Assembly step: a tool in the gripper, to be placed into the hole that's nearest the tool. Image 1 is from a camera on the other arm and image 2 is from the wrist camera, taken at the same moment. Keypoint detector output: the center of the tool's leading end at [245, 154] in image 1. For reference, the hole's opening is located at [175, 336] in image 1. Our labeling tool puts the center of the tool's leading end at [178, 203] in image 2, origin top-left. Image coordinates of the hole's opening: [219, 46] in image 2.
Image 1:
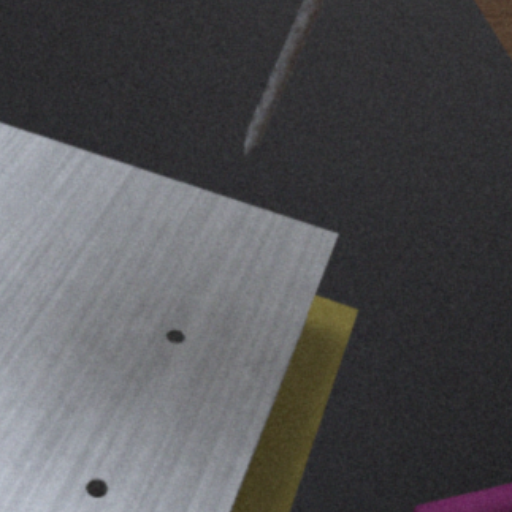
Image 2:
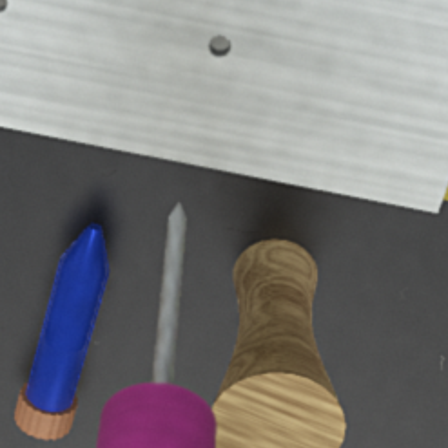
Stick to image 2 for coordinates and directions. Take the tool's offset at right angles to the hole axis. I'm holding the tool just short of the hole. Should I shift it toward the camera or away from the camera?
I should shift it toward the camera.

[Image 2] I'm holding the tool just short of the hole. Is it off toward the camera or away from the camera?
It's off away from the camera.

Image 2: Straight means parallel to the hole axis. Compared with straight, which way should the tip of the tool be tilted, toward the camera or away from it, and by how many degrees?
Away from the camera, 8.9°

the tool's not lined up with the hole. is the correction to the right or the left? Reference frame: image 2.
to the right

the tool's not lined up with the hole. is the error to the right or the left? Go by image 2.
to the left
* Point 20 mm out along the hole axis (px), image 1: [193, 245]
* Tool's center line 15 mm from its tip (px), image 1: [292, 47]
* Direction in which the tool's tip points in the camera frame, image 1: [-0.22, 0.59, 0.78]
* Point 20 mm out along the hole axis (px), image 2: [213, 103]
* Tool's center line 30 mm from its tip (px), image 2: [161, 393]
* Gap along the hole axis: 39.2 mm
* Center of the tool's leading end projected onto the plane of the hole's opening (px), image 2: [196, 75]
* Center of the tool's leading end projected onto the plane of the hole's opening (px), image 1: [197, 355]
